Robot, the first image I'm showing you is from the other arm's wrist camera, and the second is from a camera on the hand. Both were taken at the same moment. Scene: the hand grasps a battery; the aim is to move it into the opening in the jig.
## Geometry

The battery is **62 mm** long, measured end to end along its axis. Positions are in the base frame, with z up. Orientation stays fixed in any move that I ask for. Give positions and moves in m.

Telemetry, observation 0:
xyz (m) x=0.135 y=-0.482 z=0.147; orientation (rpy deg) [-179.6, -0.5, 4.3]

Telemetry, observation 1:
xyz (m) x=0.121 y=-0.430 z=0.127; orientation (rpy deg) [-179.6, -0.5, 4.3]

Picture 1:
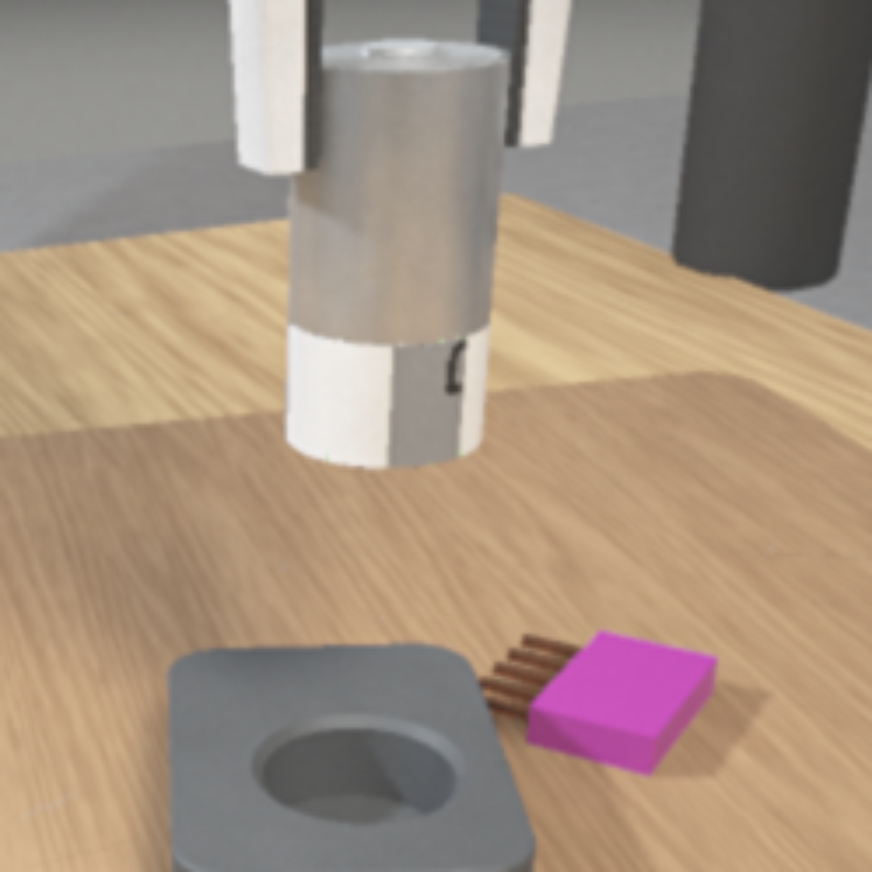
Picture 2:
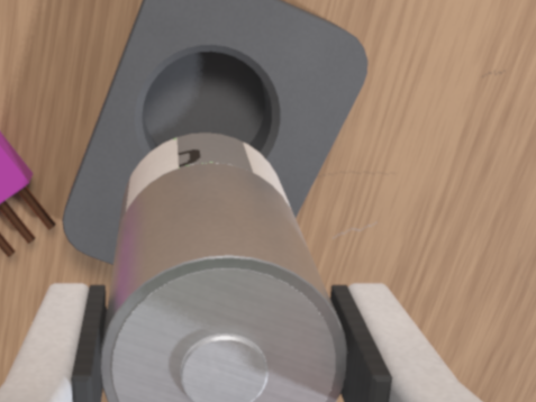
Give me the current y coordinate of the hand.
-0.430 m
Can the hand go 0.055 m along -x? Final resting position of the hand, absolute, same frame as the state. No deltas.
x=0.066 y=-0.430 z=0.127
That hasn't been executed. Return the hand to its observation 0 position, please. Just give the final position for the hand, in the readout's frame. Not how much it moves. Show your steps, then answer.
Now at x=0.121 y=-0.430 z=0.127
Move by x=0.014 y=-0.052 z=0.020
x: 0.121 + 0.014 = 0.135
y: -0.430 - 0.052 = -0.482
z: 0.127 + 0.020 = 0.147
Final answer: x=0.135 y=-0.482 z=0.147
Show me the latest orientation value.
[-179.6, -0.5, 4.3]
